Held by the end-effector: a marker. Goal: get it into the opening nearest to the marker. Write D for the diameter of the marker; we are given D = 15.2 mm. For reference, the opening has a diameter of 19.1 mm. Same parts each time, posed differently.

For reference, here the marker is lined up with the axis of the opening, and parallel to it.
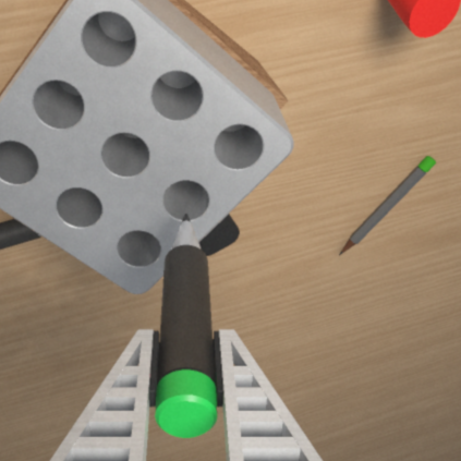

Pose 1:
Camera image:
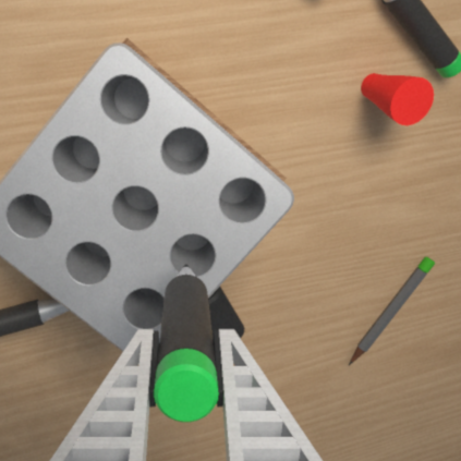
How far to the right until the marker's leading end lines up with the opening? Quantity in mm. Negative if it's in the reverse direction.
3
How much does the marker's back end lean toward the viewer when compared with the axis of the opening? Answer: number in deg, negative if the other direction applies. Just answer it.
0
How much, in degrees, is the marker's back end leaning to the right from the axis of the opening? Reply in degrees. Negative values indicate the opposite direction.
0
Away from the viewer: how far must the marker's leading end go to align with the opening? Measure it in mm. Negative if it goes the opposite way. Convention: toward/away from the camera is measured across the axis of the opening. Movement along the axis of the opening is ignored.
-1
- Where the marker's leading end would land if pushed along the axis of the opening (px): (186, 258)
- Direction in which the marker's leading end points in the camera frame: [0.00, -0.21, 0.98]

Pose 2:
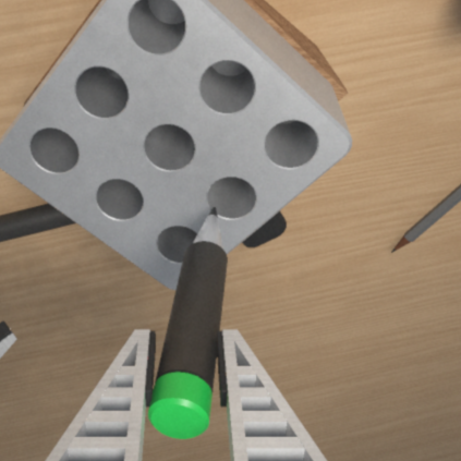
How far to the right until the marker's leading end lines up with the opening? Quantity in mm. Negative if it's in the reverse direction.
6
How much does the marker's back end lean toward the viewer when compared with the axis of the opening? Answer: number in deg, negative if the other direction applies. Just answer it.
0
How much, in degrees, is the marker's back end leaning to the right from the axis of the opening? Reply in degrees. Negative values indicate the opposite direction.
-2
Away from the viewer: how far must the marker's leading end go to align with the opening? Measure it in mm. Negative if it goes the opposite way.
-4
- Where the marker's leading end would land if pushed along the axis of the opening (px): (214, 205)
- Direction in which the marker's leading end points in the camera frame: [0.13, -0.53, 0.84]
